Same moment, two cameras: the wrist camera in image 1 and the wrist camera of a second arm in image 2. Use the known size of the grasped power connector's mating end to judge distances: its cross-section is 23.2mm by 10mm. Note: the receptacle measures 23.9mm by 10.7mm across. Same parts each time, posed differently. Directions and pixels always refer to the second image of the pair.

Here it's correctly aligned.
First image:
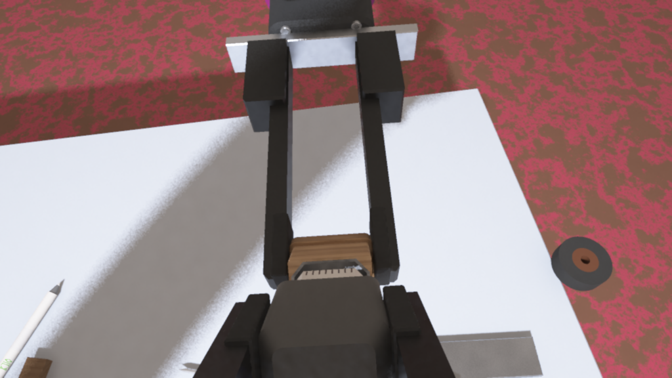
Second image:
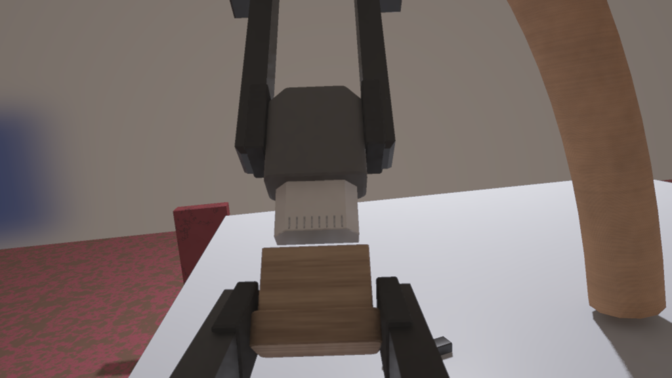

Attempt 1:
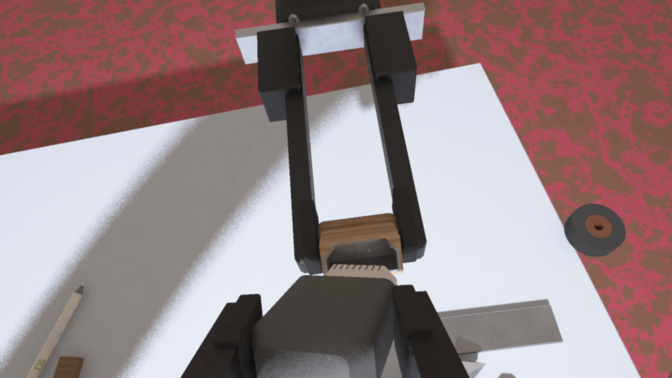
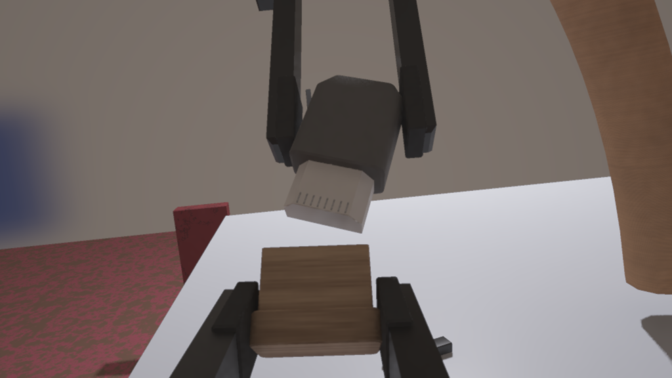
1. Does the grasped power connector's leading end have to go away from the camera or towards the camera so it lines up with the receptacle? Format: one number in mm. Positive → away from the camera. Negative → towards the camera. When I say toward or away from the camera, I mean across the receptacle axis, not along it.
-2.2
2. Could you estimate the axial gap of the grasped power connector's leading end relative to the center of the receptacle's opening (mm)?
12.4

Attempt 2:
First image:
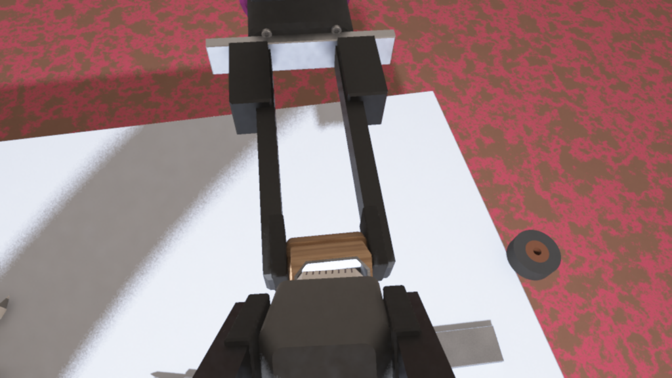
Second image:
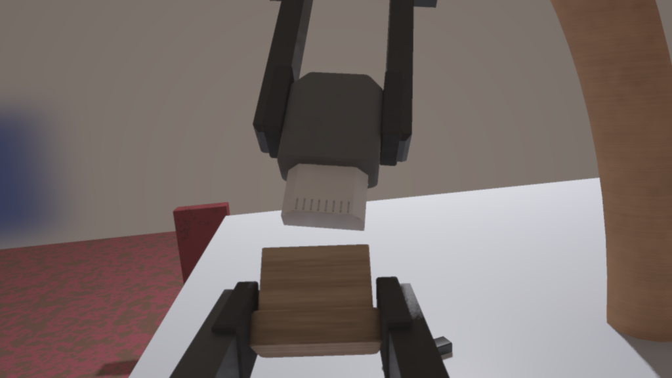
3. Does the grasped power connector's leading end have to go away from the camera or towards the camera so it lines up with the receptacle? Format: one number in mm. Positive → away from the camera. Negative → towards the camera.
1.1
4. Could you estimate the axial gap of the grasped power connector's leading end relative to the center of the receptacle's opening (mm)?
9.7

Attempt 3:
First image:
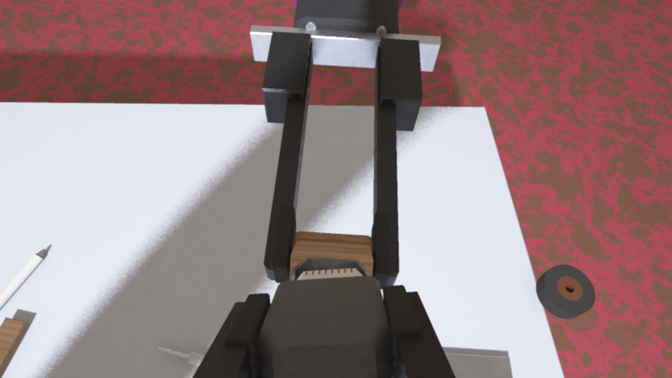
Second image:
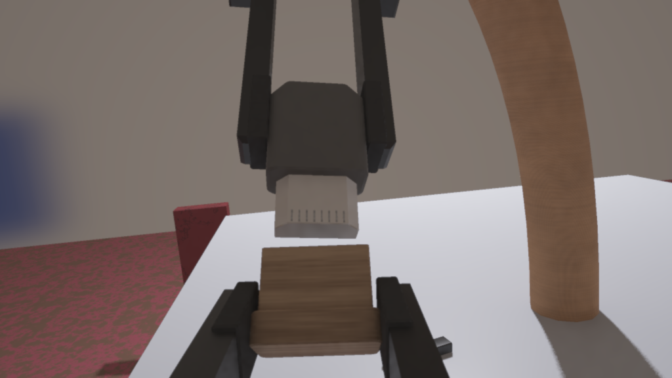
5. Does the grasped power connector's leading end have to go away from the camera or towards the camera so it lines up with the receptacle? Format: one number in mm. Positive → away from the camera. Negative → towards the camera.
-0.1
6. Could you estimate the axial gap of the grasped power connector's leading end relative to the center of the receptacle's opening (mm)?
7.2
